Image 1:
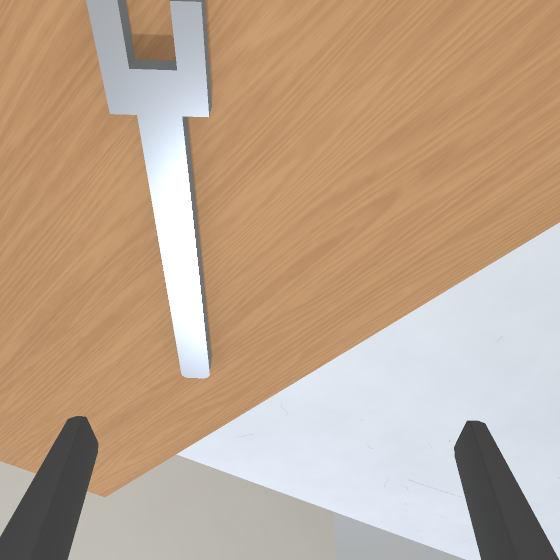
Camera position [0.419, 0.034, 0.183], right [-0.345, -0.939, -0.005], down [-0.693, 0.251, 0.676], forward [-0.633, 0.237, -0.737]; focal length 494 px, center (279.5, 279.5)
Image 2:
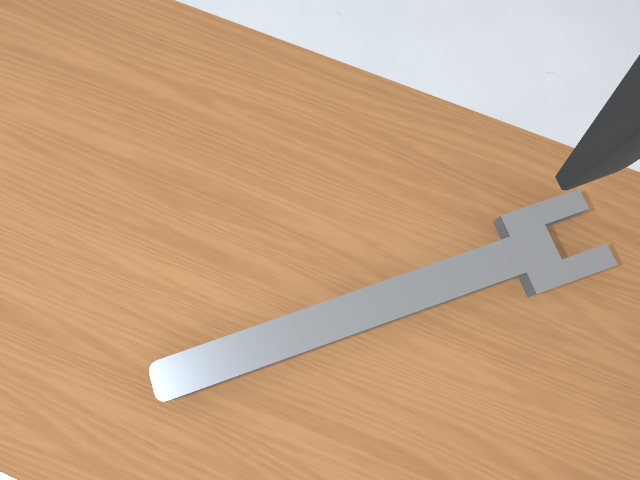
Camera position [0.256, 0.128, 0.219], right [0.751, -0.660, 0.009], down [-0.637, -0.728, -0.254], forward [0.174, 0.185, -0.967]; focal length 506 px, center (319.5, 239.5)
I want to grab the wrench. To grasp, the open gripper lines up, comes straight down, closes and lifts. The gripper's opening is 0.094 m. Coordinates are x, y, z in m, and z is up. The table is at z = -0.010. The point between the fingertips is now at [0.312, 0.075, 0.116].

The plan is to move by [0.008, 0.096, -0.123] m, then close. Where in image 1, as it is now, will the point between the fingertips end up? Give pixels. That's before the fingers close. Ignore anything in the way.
[84, 226]

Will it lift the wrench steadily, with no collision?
No
